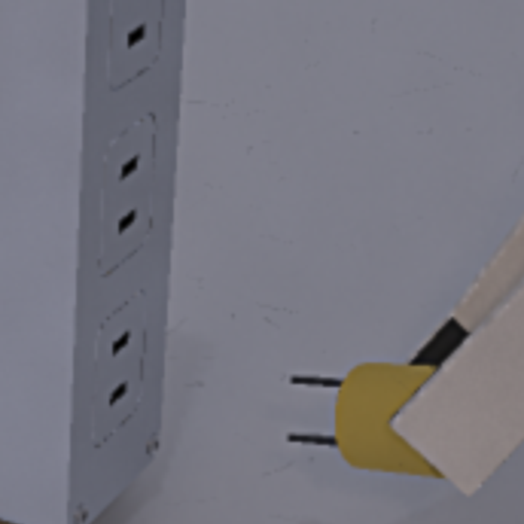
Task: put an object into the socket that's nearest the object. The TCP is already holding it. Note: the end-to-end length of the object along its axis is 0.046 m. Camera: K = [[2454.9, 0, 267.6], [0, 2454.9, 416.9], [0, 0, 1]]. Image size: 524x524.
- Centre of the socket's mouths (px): [119, 368]
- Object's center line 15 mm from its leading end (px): [350, 413]
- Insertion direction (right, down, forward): [-0.92, -0.25, 0.31]
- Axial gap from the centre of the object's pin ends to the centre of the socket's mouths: 41.5 mm
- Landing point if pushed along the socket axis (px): [128, 363]
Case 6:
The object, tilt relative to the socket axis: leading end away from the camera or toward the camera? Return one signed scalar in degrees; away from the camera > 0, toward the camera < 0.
+23
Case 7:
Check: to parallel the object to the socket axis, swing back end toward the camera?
No
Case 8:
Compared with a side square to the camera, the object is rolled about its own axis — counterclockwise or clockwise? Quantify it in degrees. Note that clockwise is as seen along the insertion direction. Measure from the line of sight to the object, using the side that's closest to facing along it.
5 deg counterclockwise
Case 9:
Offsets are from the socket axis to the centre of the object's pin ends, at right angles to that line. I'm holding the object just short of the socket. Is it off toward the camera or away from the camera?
It's off away from the camera.
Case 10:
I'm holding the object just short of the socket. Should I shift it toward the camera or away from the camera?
I should shift it toward the camera.
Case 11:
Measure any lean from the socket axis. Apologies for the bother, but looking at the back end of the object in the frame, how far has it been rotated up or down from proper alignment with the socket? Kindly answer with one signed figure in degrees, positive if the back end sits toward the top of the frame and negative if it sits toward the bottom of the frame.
+7°
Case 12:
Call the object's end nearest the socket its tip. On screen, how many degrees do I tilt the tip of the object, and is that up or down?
7°, up
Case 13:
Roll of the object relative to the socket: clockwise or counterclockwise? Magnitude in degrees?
20 deg clockwise
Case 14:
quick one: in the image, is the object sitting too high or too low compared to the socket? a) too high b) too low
a
